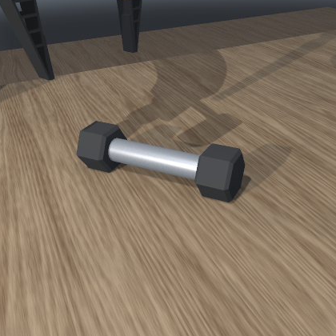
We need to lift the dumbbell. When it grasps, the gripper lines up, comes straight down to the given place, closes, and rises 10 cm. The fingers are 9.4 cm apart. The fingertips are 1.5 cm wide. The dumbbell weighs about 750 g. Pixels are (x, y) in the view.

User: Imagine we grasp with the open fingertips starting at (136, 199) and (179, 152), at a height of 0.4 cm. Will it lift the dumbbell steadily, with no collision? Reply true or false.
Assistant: true
